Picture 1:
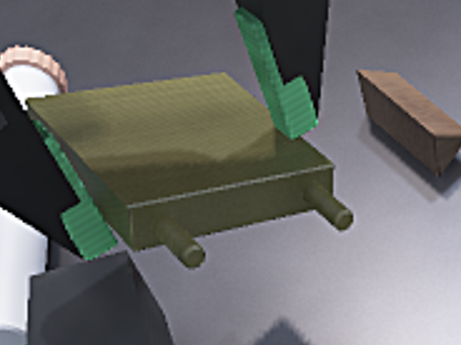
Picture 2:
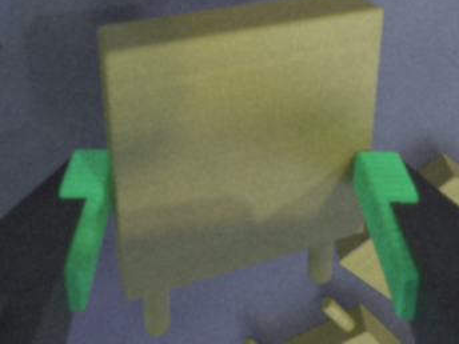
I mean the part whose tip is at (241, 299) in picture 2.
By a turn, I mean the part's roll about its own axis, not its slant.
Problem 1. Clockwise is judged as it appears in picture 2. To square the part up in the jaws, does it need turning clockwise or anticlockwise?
clockwise
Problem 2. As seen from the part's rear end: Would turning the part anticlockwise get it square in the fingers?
no
